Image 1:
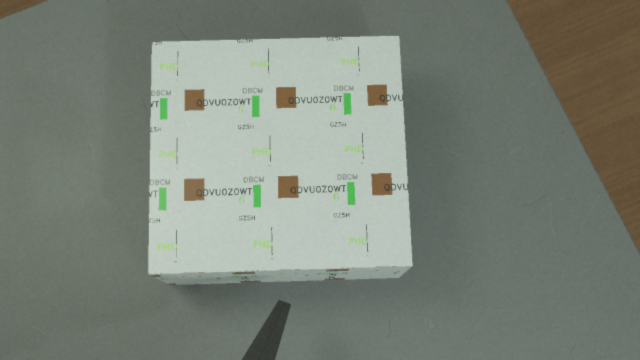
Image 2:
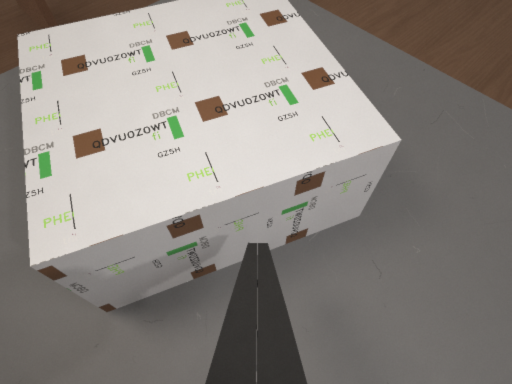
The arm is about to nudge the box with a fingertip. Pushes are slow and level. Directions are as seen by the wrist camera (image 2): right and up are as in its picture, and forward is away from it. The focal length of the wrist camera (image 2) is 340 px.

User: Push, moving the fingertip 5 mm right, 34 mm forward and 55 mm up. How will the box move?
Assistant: It slides, and turns counterclockwise by about 10° (seen from above).

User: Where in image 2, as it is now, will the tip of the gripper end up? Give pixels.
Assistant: [266, 156]

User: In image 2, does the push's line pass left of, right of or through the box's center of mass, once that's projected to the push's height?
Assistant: Right of it

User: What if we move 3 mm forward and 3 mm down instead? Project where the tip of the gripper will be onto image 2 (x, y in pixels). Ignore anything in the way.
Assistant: [257, 259]

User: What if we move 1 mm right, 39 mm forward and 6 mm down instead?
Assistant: [259, 253]
